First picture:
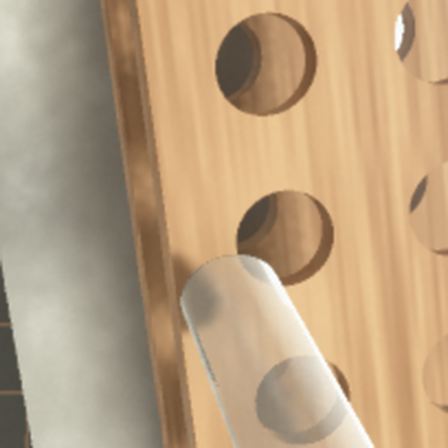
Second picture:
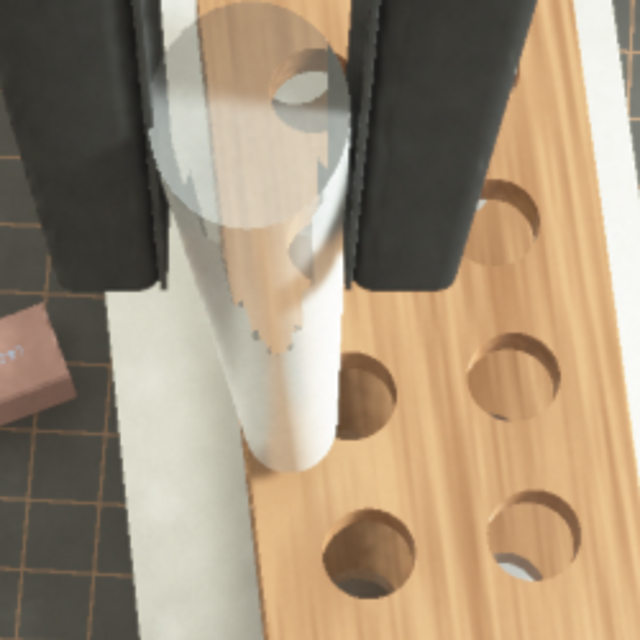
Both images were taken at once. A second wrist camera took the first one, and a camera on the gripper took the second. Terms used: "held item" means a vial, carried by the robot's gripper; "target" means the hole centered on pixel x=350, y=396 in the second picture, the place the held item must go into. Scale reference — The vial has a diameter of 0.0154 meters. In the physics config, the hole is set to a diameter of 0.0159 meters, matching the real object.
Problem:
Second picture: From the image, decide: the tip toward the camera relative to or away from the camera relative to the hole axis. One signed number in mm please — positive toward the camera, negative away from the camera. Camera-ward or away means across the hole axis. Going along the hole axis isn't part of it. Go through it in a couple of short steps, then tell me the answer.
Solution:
The second picture: tip at [290, 425], hole at [350, 396]
The first picture: tip at [228, 293], hole at [285, 238]
Let g be the gap along the axis, d the offset away from the second picture's camera, and s the offset to the right in the second picture
s ≈ -10.0 mm
In the second picture it looks -5.3 mm out along the axis: 0.49 g + 0.87 d + 0.04 s = -5.3
In the first picture it looks -2.5 mm out along the axis: 0.38 g - 0.48 d + 0.79 s = -2.5
Solving: g = 4.1 mm, d = -8.0 mm
=> +8.0
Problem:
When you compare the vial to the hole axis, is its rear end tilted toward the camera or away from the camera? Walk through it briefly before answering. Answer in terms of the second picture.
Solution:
Tip at [290, 425]
50 mm back along its center line: [278, 339]
If it were straight, that would be at [291, 222]
The difference has a component of 107.4 px toward the camera
At about 7.63 px/mm, that's 107.4 / 7.63 = 14.1 mm
Its rear end leans asin(14.1 / 50) = 16° that way, so its tip points away from the camera
=> toward
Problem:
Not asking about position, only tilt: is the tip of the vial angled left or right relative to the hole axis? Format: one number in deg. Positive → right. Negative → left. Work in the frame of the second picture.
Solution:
+1
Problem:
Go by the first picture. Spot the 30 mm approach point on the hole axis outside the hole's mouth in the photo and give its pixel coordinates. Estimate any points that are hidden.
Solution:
[362, 285]
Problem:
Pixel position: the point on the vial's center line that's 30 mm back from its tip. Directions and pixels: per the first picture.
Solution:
[284, 411]
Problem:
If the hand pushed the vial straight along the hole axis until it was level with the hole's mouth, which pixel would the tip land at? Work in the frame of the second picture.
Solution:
[290, 437]
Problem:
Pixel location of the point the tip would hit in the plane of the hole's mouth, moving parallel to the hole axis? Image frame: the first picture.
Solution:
[221, 286]
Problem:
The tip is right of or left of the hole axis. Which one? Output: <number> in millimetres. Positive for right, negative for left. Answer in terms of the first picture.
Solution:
-9.9
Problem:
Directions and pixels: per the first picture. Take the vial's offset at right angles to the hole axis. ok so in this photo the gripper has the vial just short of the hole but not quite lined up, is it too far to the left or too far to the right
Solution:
too far to the left
